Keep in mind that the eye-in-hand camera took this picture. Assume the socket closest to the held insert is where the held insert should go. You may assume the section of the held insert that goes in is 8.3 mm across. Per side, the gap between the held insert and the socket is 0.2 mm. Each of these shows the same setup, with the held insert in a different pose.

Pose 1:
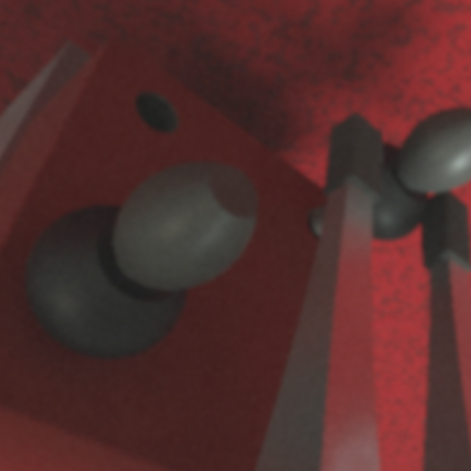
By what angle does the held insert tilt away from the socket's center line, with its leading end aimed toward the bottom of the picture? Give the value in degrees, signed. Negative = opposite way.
0
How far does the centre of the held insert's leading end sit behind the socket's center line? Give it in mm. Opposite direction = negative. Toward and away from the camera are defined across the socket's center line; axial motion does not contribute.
0.0
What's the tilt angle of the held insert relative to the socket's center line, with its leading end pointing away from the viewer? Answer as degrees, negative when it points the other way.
0
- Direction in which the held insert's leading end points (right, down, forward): [-0.75, 0.45, 0.49]

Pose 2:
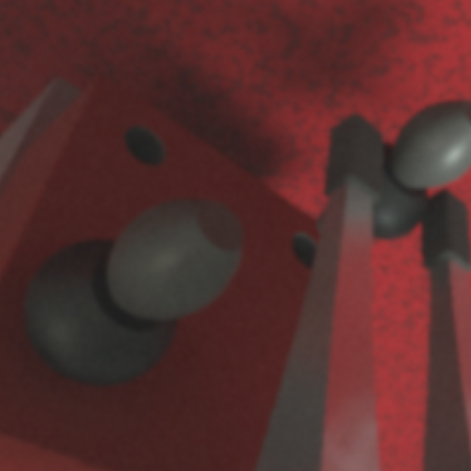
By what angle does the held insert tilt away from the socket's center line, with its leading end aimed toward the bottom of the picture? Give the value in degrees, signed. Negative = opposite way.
4
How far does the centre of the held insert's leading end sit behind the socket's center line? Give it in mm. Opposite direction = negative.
-0.7
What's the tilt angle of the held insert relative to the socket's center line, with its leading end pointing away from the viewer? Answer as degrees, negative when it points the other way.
6
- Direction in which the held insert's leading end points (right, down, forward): [-0.67, 0.50, 0.55]

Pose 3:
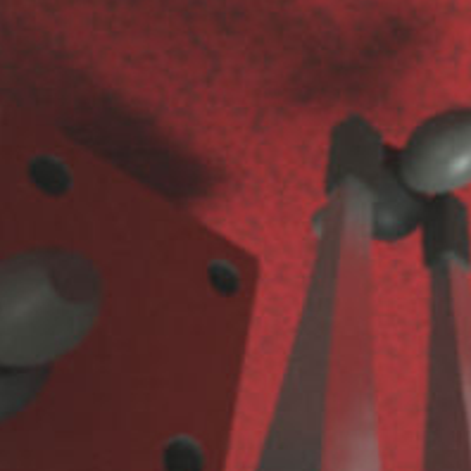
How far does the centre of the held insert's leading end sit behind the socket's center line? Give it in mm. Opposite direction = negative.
6.1
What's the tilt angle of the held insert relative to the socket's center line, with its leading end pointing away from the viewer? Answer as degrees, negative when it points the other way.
-1
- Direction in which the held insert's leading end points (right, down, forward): [-0.77, 0.46, 0.45]

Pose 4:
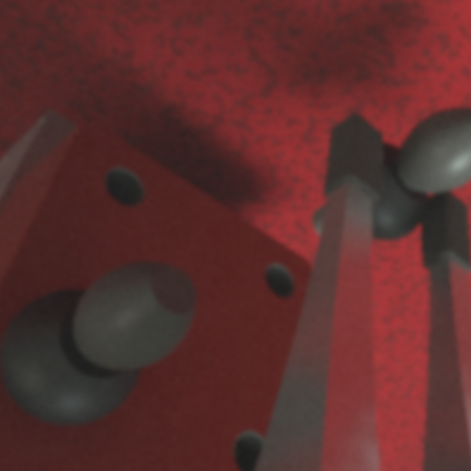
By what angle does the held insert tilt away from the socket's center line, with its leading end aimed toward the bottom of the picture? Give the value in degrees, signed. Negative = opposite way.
0
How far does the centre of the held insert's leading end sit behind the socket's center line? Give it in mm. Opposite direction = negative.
-4.6
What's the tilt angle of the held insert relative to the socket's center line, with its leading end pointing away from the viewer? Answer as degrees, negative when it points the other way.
0
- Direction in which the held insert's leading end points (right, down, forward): [-0.75, 0.45, 0.49]

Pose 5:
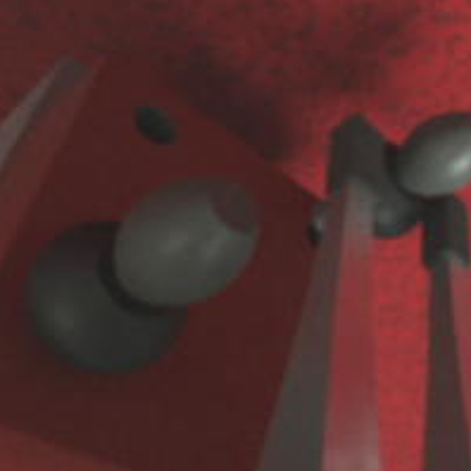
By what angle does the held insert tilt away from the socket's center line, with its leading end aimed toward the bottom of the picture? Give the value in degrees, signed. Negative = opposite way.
-3
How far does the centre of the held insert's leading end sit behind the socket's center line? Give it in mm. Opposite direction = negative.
2.5
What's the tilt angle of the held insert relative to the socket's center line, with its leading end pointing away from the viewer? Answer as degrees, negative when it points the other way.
5
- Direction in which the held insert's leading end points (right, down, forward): [-0.74, 0.39, 0.55]

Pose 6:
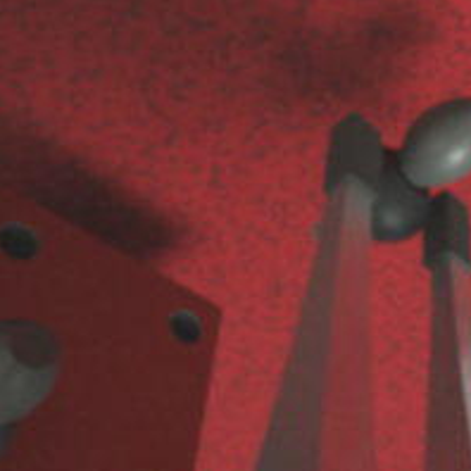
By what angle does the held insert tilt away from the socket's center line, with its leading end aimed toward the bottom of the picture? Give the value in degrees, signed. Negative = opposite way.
4
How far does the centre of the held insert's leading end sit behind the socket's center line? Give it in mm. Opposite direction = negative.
0.2
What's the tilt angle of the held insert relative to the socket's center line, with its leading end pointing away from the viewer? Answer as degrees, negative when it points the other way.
-6
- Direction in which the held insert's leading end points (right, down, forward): [-0.74, 0.58, 0.34]

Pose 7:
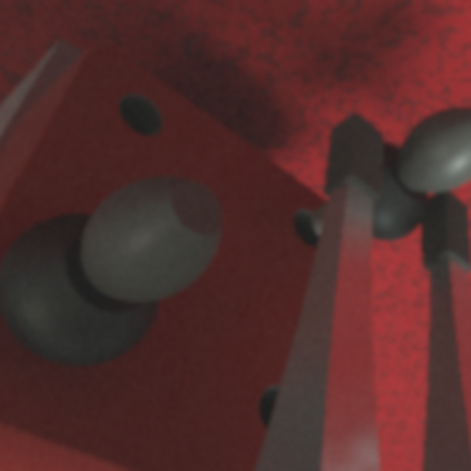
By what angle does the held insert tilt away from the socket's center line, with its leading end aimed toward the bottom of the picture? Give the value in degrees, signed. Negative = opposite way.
1
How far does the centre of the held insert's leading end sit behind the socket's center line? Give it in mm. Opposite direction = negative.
0.8
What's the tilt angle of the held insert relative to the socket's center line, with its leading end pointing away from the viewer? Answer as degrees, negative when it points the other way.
-2
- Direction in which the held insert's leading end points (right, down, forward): [-0.75, 0.45, 0.49]

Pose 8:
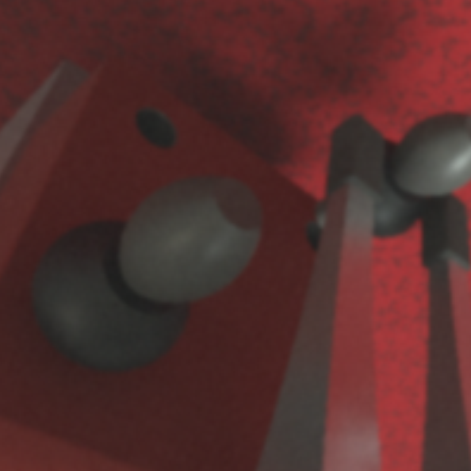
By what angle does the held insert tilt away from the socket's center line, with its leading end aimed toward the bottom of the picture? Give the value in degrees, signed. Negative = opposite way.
-4
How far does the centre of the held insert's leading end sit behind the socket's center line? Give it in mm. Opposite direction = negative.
3.4
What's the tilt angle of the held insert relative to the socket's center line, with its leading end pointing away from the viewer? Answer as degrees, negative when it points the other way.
11
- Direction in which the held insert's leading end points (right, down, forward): [-0.69, 0.36, 0.63]
